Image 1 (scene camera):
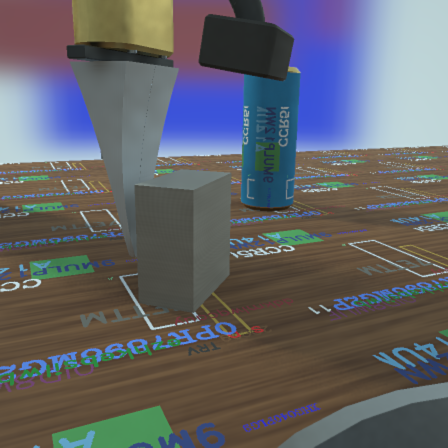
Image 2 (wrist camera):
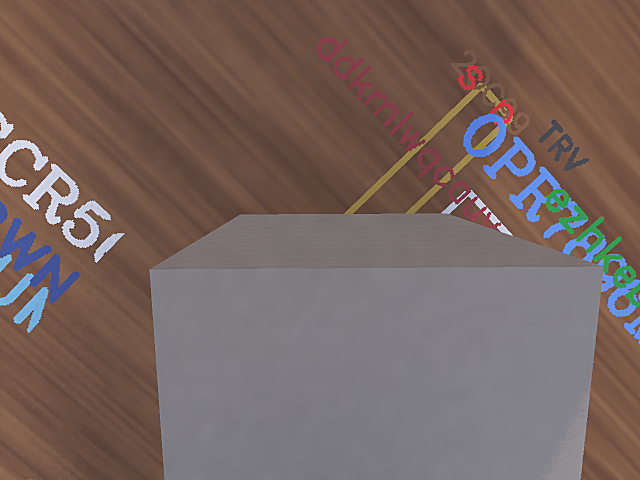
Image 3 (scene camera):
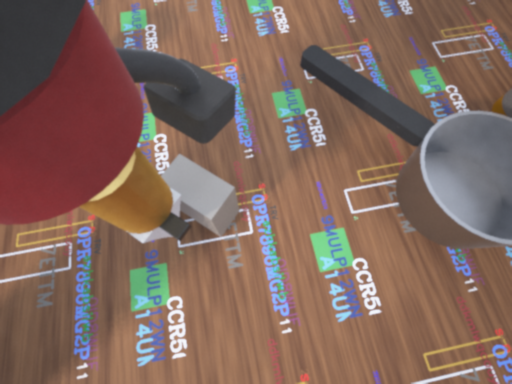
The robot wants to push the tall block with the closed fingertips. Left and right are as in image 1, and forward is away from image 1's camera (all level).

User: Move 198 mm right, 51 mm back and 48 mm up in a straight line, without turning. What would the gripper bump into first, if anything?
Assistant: The tall block
